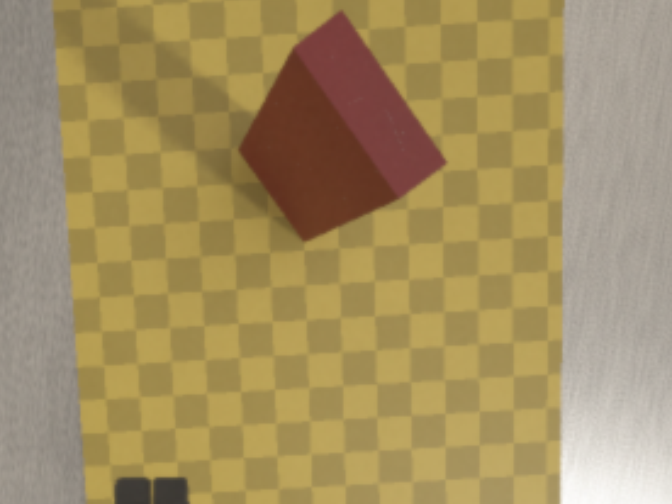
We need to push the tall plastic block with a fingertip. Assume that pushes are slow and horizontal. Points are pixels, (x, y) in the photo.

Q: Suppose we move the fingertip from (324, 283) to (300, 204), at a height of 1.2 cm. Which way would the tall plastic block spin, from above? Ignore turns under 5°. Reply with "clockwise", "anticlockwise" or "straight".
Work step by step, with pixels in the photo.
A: In the photo, it goes mostly up.
The center of mass is at (318, 155). Projected to the push's height, it's at (292, 179).
The push's line passes through the center of mass.
Pushing up, through the center of mass, slides it with almost no turn.
Answer: straight
